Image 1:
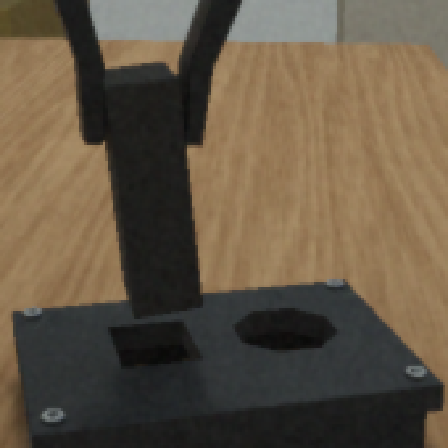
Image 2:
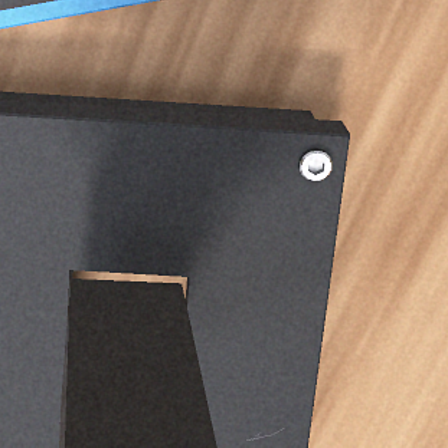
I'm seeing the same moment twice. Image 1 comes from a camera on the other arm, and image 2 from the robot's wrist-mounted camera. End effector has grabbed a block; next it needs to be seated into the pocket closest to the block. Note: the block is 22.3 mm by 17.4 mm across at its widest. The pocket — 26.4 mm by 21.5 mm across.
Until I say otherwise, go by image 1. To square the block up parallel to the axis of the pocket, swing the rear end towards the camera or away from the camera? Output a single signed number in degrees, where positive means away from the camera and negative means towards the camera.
+1

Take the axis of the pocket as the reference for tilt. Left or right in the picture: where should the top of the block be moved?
Right

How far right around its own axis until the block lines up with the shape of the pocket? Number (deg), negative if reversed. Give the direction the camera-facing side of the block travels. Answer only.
+2

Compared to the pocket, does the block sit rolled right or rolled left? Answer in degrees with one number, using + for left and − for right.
+2

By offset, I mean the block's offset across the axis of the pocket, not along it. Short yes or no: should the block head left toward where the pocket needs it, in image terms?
Yes

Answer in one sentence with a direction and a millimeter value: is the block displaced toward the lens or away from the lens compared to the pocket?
It is displaced 10.3 mm toward the lens.

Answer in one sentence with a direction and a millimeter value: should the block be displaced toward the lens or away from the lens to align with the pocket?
It should be displaced 10.3 mm away from the lens.
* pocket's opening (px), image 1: [154, 342]
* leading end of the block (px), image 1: [162, 297]
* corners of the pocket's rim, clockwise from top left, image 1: [107, 327], [182, 319], [203, 359], [122, 368]
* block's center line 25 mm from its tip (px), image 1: [151, 205]
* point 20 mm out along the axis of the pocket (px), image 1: [152, 274]
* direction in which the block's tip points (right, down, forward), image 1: [0.08, 0.94, 0.33]
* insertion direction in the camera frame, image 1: [-0.01, 0.95, 0.31]
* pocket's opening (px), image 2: [125, 338]
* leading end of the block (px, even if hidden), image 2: [120, 341]
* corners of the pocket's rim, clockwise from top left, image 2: [69, 270], [189, 277], [179, 402], [64, 396]
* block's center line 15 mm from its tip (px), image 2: [124, 400]
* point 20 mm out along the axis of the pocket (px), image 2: [120, 407]
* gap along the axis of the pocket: 17.6 mm
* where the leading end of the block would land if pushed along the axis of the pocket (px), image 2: [125, 286]
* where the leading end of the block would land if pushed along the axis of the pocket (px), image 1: [163, 359]
